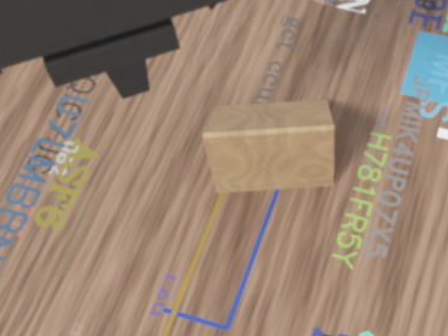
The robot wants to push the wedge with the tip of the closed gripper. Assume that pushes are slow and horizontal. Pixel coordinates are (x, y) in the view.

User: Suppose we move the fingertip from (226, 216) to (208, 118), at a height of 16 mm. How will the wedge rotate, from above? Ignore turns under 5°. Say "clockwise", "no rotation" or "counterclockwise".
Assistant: clockwise
